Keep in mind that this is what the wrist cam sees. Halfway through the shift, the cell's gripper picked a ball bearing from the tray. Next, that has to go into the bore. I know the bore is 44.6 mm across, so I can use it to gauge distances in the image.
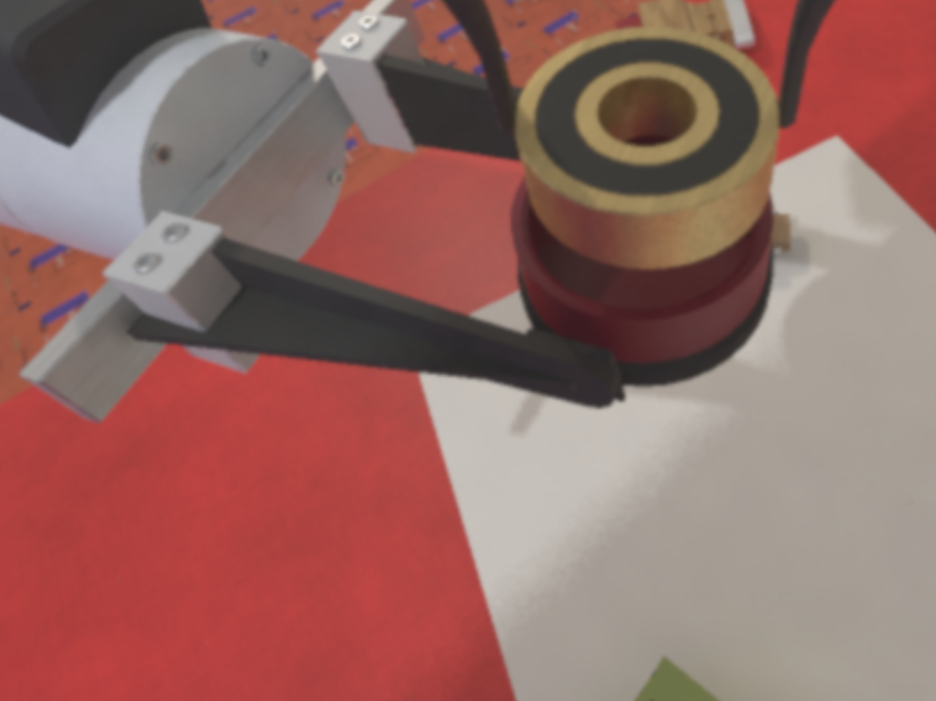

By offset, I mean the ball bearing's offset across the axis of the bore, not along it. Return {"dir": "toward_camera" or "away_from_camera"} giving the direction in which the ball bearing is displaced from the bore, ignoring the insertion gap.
{"dir": "toward_camera"}

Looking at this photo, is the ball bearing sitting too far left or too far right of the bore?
It's sitting too far right.

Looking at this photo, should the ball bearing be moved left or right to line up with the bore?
It should be moved left.
